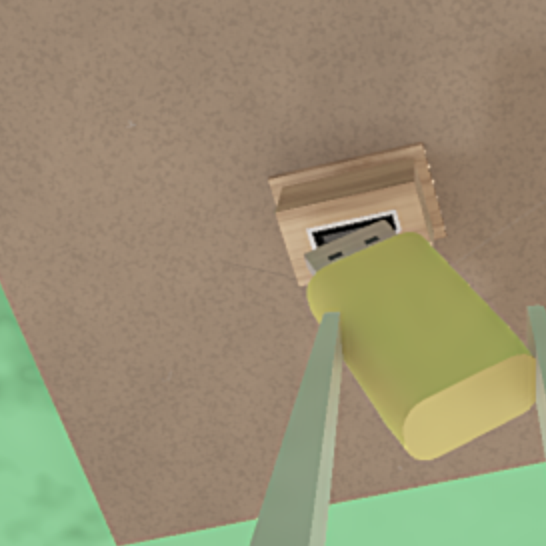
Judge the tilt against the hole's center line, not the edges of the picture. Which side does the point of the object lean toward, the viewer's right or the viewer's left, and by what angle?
The viewer's left, 24.7°

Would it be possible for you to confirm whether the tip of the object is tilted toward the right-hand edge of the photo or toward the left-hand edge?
It is tilted toward the left-hand edge.

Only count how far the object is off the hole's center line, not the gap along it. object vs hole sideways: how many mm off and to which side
1 mm, left

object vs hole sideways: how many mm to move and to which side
1 mm, right

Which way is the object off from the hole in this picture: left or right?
left

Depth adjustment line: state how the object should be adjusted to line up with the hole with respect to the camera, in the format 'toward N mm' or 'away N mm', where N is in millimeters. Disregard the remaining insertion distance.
away 5 mm

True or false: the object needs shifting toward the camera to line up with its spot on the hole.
False
